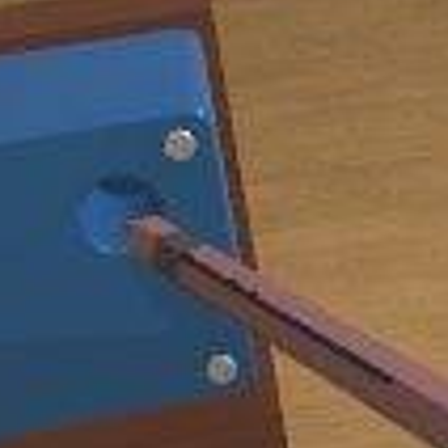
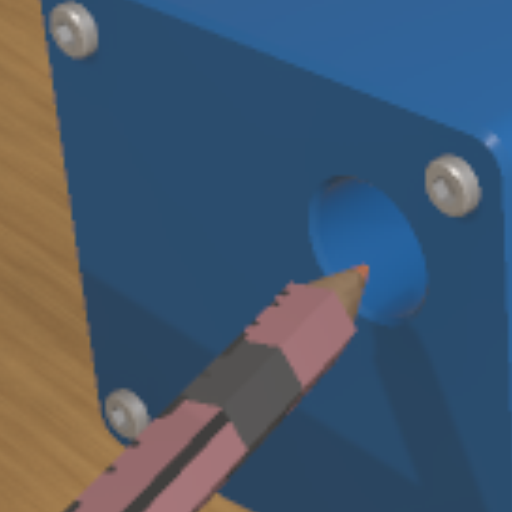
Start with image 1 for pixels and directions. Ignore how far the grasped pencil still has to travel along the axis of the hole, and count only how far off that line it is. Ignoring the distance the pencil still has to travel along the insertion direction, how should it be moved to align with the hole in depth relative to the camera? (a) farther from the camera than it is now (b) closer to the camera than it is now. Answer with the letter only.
b

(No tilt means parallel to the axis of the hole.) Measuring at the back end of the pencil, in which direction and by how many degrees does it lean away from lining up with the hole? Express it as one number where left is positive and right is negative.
-20°

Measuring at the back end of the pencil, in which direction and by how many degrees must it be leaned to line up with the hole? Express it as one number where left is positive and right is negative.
+20°

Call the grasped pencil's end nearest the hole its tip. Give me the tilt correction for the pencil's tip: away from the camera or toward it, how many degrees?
Toward the camera, 9°

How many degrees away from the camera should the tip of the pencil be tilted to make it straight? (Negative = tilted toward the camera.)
-9°
